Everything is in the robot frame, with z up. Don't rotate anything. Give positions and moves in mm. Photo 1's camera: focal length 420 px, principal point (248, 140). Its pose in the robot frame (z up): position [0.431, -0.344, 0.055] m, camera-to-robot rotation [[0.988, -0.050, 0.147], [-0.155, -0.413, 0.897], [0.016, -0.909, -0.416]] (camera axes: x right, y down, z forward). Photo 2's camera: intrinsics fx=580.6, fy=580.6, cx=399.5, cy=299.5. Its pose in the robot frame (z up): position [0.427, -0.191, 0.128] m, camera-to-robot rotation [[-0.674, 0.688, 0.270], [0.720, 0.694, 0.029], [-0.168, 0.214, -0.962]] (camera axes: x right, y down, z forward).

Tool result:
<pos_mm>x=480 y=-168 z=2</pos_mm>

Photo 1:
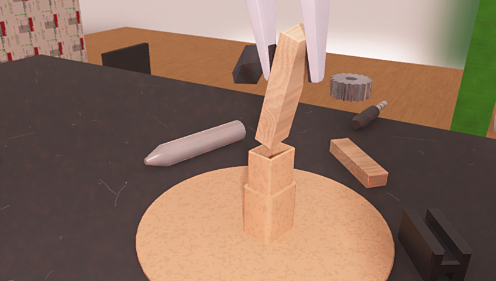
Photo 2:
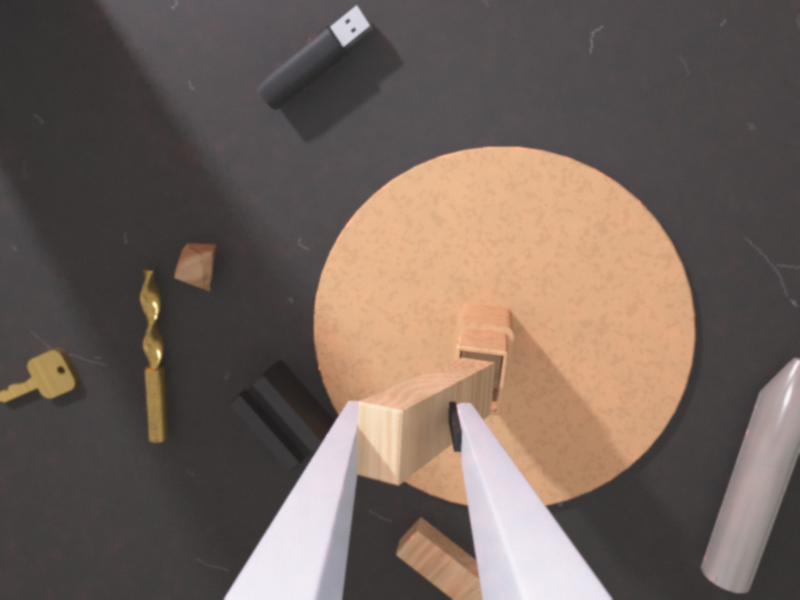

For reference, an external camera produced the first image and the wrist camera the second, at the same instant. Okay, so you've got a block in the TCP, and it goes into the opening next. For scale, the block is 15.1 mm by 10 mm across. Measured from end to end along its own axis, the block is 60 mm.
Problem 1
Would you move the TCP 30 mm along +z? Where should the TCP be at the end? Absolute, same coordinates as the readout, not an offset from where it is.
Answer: x=480 y=-168 z=32
